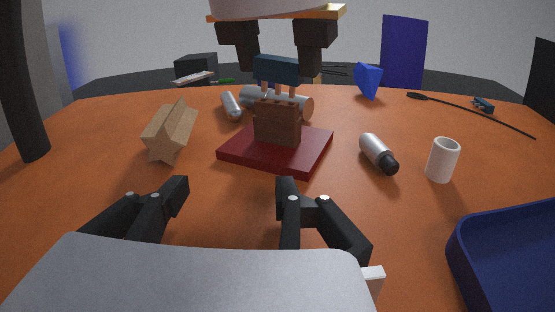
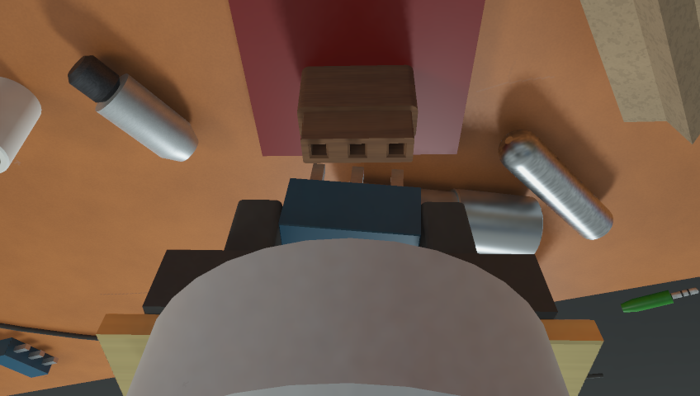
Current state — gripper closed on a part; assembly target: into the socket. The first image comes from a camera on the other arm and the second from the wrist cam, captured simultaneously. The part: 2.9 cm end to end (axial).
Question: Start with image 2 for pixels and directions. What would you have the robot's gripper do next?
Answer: Tilt the part's back end 5° to the right and 4° further from the camera, pivoting on its leading end. Shift the part 0.34 cm nearer to the camera. Then guide it straight in.
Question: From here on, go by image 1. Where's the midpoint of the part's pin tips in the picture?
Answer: [277, 94]
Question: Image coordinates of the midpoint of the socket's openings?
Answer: [276, 101]
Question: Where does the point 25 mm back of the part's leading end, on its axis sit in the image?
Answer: [278, 63]
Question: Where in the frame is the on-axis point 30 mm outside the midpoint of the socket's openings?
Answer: [275, 64]
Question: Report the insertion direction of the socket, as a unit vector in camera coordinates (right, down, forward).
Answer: [0.04, 0.85, 0.52]
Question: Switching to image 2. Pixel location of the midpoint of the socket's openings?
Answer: [357, 150]
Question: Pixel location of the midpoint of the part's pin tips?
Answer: [358, 170]
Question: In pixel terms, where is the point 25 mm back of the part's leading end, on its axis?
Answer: [350, 233]
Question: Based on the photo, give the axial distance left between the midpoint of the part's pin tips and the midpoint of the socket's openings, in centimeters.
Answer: 0.52 cm
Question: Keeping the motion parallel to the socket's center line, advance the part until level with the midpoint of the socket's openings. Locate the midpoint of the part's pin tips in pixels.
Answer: [358, 158]
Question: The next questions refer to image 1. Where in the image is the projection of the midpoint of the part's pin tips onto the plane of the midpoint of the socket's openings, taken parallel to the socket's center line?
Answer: [278, 100]
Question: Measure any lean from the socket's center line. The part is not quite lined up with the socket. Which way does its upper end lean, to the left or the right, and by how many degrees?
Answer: To the right, 3°
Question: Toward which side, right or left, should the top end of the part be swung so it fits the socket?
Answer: left
